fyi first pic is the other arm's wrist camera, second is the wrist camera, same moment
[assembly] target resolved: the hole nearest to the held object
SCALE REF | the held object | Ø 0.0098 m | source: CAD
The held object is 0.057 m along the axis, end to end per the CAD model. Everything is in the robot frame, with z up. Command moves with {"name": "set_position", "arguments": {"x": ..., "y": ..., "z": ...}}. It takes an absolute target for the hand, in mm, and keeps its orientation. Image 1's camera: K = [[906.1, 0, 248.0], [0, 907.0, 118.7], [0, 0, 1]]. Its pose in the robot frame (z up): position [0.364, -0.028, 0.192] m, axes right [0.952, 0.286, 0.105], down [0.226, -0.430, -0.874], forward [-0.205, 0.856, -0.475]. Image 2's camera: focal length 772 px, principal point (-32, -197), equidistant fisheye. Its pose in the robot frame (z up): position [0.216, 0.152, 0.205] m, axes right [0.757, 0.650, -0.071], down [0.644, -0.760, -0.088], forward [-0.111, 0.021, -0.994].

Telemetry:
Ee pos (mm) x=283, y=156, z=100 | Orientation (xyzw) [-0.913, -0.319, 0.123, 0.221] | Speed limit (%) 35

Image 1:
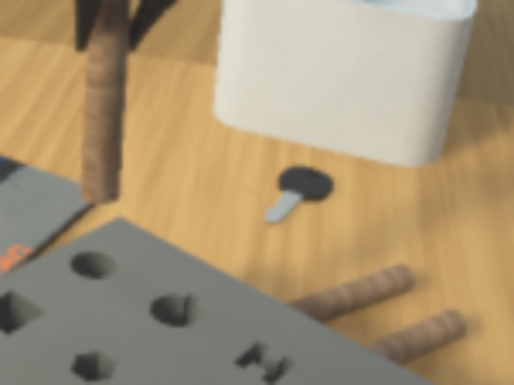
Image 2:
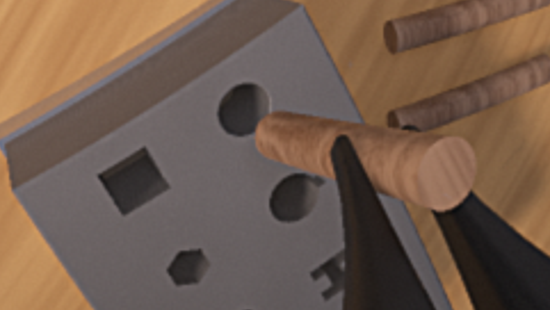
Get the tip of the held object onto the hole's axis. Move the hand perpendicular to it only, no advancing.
{"name": "set_position", "arguments": {"x": 283, "y": 156, "z": 100}}

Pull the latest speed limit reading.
35%
